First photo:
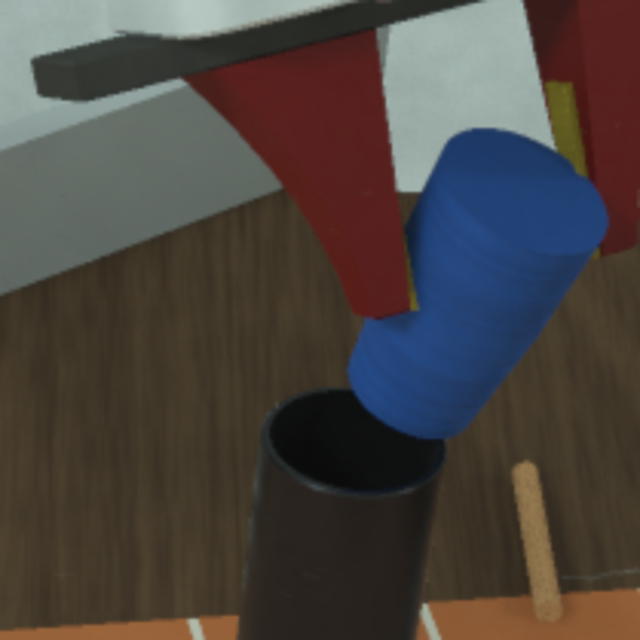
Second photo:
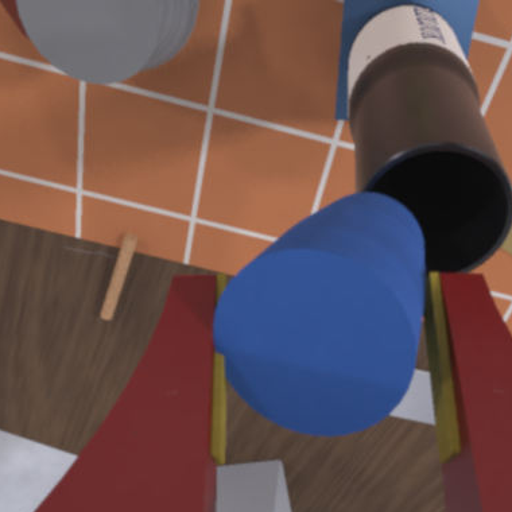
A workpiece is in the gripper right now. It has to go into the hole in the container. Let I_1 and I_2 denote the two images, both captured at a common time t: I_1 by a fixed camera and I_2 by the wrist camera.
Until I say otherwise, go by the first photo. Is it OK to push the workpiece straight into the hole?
No. Tilt the workpiece's rear end 17° left and 4° away from the camera, pivoting on its tip. Move the workpiece 8 mm left and 11 mm toward the camera. Then guide it straight in.
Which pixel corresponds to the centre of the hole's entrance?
(354, 439)
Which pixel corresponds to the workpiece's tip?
(410, 389)
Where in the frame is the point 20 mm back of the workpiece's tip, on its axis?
(460, 301)
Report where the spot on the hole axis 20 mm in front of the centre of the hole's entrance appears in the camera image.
(369, 336)
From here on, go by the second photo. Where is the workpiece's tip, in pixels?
(366, 248)
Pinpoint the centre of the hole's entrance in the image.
(433, 218)
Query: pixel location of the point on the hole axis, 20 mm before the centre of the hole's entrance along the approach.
(445, 276)
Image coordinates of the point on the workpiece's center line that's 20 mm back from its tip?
(345, 285)
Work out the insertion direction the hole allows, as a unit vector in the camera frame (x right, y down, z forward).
[0.09, -0.62, 0.78]
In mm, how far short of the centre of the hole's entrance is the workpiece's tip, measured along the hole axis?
3 mm
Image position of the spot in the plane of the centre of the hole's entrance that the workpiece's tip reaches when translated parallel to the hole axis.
(366, 239)
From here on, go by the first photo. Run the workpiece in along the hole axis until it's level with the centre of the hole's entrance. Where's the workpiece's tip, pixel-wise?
(407, 407)
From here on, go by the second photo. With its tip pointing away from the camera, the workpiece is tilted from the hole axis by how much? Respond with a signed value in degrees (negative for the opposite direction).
+15
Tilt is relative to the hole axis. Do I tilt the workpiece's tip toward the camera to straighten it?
Yes.
